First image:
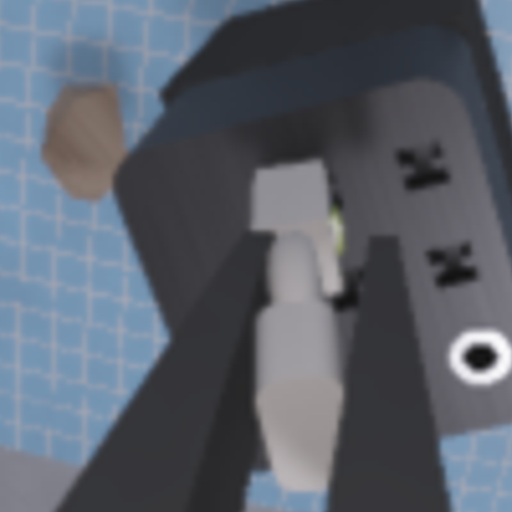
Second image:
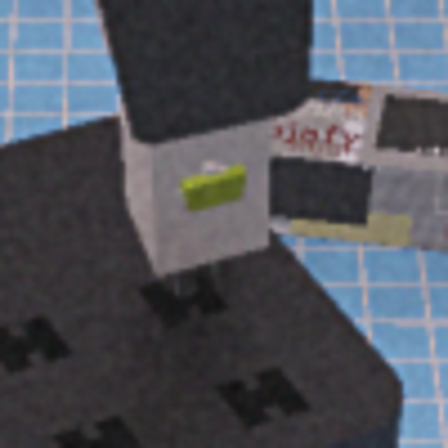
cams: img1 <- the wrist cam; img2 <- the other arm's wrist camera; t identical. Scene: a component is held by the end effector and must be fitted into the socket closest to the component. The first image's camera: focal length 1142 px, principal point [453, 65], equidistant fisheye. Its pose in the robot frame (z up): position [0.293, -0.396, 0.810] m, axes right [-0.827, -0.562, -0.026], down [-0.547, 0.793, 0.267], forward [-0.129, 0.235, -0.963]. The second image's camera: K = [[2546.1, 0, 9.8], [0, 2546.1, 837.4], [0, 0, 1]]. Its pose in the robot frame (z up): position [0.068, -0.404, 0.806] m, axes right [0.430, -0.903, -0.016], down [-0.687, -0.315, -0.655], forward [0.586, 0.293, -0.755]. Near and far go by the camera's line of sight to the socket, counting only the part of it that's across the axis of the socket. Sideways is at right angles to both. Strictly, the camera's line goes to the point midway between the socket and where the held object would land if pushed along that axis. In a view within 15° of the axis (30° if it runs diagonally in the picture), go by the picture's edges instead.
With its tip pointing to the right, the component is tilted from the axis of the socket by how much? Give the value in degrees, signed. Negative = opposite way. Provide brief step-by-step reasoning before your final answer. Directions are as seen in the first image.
Tip at [294, 181]
50 mm back along its center line: [303, 358]
If it were straight, that would be at [232, 326]
The difference has a component of 78.1 px to the right
At about 8.0 px/mm, that's 78.1 / 8.0 = 9.8 mm
Its rear end leans asin(9.8 / 50) = 11° that way, so its tip points to the left
Final answer: -11

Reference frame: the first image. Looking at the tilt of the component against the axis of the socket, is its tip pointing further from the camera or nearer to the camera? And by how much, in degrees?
1 degree nearer

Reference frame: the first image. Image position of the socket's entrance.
[315, 192]

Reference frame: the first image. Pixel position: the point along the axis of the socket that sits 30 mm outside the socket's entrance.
[286, 271]

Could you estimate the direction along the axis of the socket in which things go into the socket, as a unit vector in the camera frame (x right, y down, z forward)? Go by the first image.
[0.03, -0.27, 0.96]

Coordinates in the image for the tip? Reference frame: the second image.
[198, 269]

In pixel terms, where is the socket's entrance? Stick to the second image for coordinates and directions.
[182, 298]

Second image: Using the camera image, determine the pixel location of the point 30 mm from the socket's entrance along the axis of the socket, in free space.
[193, 50]

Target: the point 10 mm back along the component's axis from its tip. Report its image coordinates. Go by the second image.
[197, 203]

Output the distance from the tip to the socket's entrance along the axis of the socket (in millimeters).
1.0

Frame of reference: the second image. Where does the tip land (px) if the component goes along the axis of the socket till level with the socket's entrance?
[198, 277]

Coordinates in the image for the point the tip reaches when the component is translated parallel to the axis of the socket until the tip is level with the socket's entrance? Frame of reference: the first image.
[295, 178]

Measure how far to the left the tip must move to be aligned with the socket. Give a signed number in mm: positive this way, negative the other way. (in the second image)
1.6

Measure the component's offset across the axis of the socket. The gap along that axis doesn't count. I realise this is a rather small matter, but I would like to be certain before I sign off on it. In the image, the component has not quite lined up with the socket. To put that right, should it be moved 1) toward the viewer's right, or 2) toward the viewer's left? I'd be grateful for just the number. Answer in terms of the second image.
2
